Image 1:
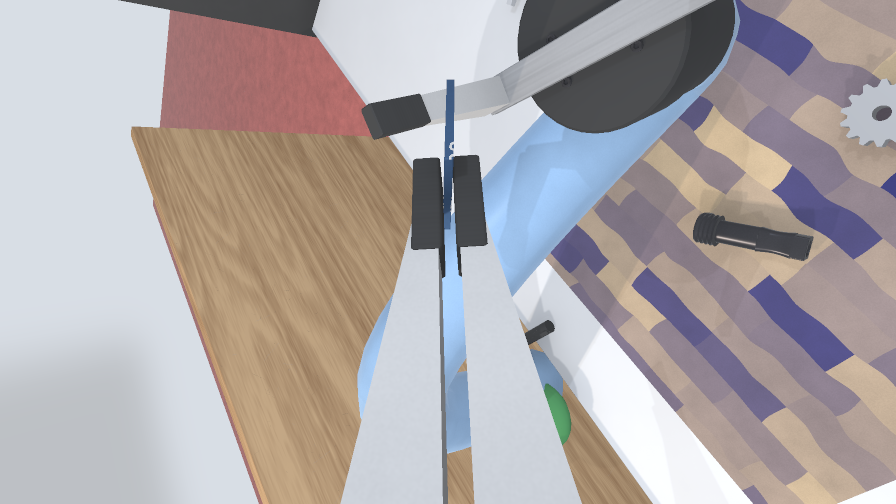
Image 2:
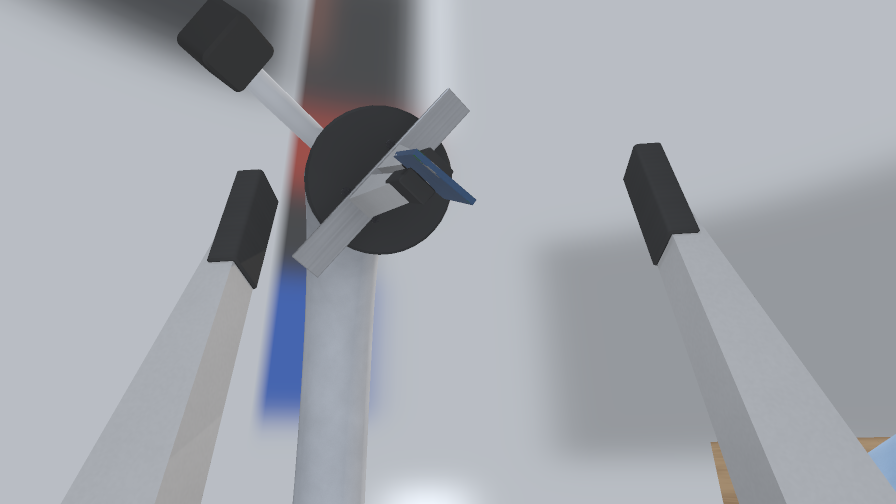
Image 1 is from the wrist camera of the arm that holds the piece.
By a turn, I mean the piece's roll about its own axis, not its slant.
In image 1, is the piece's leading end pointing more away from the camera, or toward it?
away

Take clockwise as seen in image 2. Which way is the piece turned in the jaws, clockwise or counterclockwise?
counterclockwise
